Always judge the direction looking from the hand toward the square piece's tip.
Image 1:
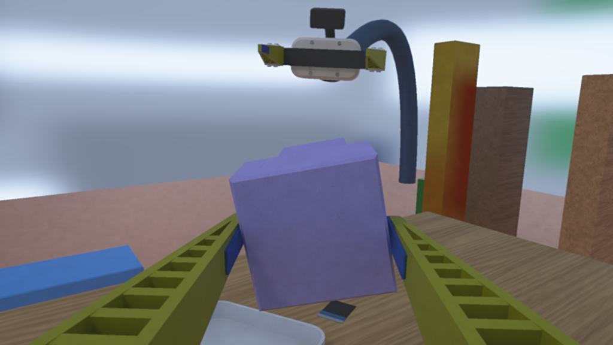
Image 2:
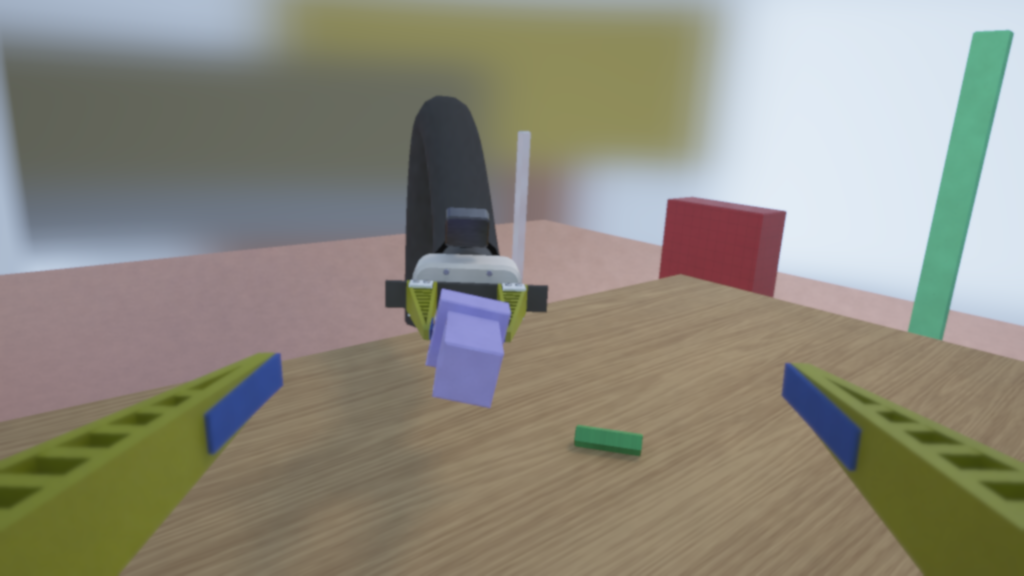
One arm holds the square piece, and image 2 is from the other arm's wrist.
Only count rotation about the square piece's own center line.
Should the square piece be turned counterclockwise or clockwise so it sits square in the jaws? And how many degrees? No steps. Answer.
10.8 degrees clockwise
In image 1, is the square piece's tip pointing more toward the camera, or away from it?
Away
